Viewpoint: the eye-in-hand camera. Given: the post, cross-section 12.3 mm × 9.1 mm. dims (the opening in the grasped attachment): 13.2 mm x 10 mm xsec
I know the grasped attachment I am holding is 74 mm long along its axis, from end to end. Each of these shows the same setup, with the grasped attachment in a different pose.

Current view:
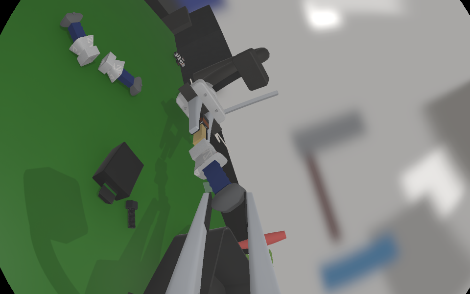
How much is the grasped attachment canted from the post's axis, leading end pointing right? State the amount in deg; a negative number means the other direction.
-20
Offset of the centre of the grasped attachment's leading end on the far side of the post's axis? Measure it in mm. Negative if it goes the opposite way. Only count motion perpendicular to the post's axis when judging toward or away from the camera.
-2
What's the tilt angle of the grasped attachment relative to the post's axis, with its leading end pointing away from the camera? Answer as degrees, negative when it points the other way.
-6
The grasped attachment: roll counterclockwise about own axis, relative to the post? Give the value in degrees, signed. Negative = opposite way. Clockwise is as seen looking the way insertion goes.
1
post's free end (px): (199, 143)
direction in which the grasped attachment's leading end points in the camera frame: [-0.49, -0.63, 0.61]

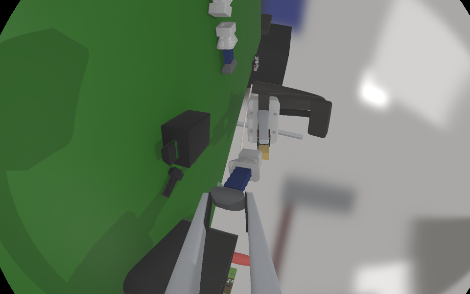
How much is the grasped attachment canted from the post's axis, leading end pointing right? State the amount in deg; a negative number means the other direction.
14
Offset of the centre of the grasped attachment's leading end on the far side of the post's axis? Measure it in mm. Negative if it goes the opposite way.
-6
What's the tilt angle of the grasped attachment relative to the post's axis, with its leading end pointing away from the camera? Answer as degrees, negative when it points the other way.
0
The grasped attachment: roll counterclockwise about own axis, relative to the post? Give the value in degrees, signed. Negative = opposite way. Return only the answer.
3
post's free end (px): (263, 156)
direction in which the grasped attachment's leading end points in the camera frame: [0.35, -0.49, 0.79]

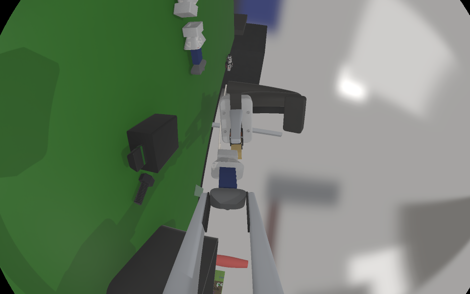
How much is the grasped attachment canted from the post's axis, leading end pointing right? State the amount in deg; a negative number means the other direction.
-3
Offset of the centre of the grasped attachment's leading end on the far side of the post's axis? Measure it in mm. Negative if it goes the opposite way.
-1
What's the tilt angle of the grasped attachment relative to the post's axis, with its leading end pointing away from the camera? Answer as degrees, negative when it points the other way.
2
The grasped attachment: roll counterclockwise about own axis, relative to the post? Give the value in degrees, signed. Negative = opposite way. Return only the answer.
-8
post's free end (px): (236, 156)
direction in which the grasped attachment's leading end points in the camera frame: [-0.08, -0.49, 0.87]

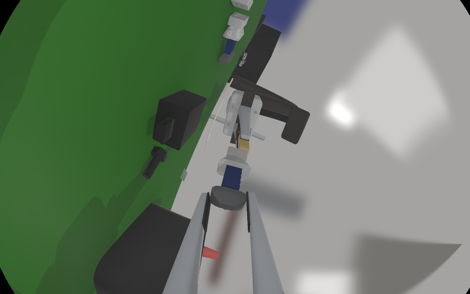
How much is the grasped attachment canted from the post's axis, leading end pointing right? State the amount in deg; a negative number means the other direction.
5
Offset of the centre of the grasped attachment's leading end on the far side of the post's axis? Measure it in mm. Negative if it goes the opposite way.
-4
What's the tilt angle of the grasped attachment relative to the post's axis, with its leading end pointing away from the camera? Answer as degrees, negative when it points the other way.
1
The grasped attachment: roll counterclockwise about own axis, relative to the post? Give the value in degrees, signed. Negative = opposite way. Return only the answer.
0
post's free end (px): (243, 150)
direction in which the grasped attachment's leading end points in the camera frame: [0.09, -0.52, 0.85]

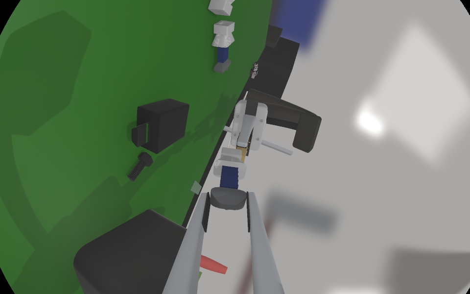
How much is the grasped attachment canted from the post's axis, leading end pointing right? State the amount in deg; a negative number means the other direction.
-10
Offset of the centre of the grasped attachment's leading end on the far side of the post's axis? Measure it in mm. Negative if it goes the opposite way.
-2
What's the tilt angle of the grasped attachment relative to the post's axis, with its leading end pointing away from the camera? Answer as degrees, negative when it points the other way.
-1
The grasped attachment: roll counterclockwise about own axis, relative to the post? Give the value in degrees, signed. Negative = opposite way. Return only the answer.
-2
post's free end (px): (239, 158)
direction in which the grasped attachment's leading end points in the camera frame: [-0.01, -0.52, 0.86]
